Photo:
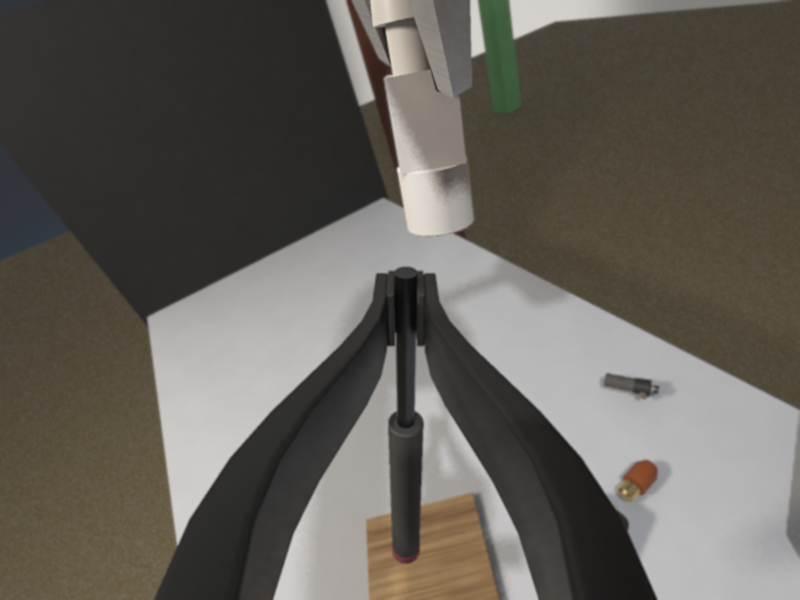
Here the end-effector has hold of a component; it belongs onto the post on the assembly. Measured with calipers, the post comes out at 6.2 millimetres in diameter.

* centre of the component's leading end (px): [440, 223]
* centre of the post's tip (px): [405, 272]
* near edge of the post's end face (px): [405, 278]
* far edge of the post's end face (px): [406, 266]
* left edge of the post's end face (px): [394, 272]
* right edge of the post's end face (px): [417, 272]
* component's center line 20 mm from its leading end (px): [429, 143]
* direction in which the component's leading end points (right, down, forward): [0.17, 0.86, 0.48]
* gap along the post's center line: 12.0 mm
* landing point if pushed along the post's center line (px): [438, 264]

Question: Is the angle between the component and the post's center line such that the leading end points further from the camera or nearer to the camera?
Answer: nearer

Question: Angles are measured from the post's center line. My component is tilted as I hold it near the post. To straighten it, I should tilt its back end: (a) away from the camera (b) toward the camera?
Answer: b

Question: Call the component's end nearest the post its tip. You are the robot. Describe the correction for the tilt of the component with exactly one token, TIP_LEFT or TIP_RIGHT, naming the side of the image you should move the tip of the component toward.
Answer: TIP_LEFT

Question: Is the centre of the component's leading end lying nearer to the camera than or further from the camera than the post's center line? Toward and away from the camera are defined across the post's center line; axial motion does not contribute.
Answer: further

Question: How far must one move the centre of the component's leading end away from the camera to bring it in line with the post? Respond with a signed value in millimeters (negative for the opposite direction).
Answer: -4.5
